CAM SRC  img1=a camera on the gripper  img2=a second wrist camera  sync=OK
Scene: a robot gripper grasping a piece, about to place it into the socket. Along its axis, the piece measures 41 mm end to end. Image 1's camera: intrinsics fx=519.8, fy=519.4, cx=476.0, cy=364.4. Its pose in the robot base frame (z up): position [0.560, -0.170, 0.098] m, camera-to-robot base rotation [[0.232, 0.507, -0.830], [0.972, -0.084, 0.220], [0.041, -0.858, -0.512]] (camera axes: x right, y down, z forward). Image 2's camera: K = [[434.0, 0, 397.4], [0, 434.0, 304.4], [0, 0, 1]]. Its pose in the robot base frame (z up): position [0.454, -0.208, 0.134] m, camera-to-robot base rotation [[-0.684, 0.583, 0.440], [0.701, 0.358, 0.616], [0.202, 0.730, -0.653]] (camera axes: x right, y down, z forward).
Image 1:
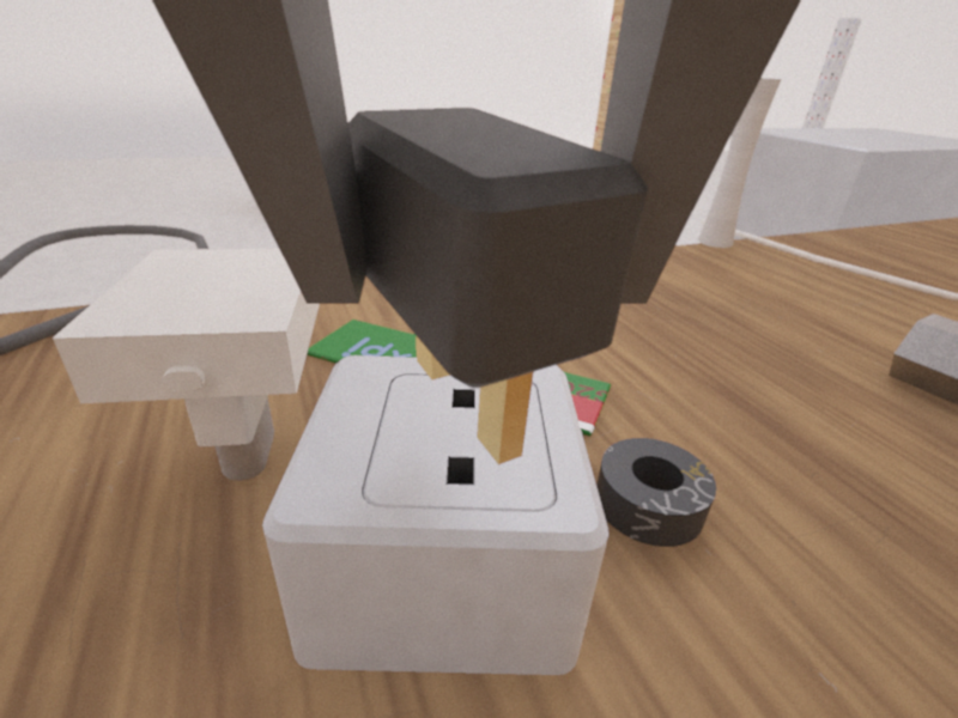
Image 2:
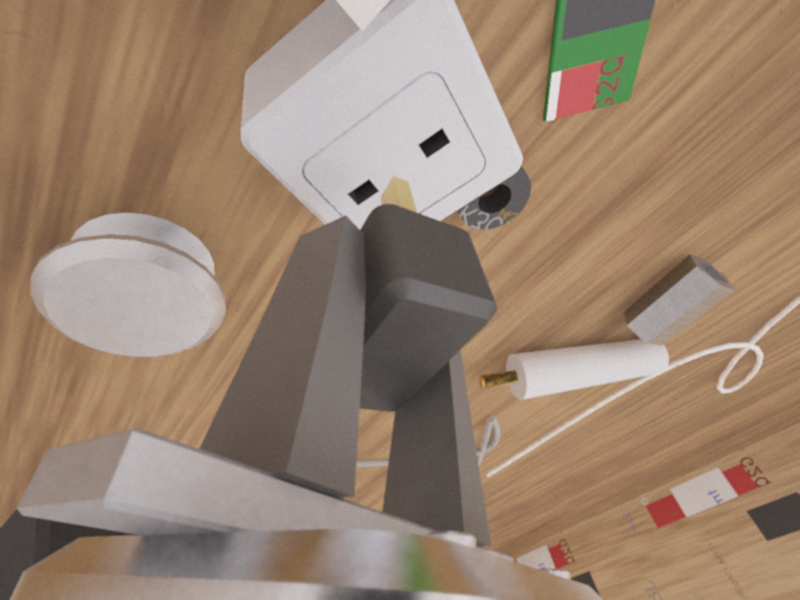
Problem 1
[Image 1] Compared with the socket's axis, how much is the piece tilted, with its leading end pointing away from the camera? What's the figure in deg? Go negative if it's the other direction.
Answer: +4
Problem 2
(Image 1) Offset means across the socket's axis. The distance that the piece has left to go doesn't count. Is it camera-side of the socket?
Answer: Yes.
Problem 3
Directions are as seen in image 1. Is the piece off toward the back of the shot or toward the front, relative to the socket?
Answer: Toward the front
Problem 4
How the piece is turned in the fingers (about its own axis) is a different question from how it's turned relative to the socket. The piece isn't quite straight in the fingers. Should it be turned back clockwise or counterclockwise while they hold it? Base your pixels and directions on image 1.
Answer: It should be turned back clockwise, 29 degrees.
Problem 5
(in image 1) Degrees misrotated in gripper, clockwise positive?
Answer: -29°
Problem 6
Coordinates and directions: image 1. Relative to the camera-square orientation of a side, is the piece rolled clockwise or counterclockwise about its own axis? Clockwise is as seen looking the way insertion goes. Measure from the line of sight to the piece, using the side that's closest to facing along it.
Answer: Counterclockwise
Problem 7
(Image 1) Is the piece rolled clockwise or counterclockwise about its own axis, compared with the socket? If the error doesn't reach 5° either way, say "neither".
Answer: Counterclockwise
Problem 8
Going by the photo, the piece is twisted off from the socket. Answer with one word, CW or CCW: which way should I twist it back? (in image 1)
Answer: CW
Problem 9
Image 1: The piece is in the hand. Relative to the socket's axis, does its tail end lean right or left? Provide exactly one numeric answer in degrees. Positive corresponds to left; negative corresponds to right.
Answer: 0
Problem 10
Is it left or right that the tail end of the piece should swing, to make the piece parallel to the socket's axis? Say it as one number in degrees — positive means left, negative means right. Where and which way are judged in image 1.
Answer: 0
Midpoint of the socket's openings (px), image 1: [462, 430]
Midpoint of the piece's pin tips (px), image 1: [463, 405]
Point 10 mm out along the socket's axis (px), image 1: [463, 387]
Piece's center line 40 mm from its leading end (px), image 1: [475, 139]
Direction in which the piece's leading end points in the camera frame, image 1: [-0.05, 0.82, 0.57]
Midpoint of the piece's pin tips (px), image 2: [372, 223]
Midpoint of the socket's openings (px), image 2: [397, 168]
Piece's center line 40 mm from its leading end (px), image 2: [397, 362]
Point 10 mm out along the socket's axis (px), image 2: [406, 190]
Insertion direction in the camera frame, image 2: [-0.20, -0.73, 0.65]
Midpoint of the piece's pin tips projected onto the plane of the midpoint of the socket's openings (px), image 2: [364, 192]
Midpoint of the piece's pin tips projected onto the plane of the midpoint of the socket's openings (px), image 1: [461, 469]
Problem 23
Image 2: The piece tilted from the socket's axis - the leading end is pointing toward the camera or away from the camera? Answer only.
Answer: Toward
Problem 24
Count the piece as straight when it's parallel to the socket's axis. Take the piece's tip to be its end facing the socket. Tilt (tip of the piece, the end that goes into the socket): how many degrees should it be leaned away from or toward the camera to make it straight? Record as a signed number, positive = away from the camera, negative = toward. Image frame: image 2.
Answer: 2°
